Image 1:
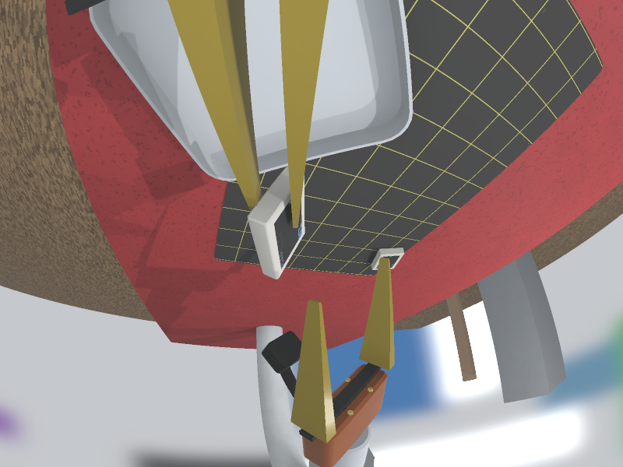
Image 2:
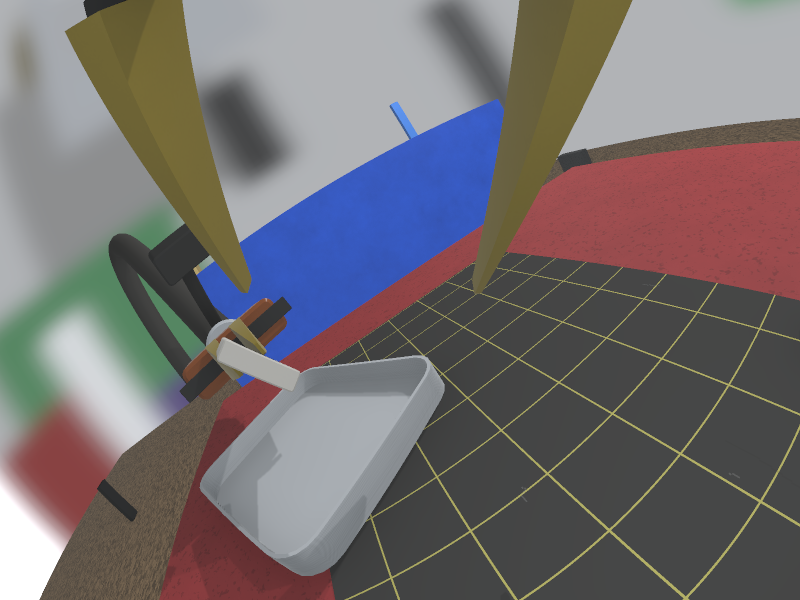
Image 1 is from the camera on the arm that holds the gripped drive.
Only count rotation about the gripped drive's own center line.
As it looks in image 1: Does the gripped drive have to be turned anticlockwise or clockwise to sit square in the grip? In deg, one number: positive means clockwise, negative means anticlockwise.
-25
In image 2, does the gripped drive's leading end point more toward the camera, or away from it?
toward
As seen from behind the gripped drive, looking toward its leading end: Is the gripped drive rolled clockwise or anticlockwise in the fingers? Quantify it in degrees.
25° clockwise
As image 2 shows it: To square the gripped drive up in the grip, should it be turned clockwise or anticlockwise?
clockwise
